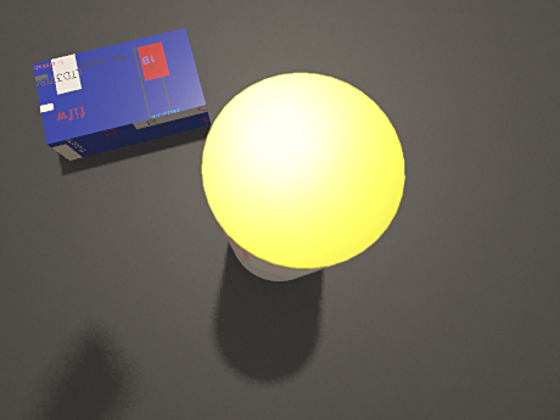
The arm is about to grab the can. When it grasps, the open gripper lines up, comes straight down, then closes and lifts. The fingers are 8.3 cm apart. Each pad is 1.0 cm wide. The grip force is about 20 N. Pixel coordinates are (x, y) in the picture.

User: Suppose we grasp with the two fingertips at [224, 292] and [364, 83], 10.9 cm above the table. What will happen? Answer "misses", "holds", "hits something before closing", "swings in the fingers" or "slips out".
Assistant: holds
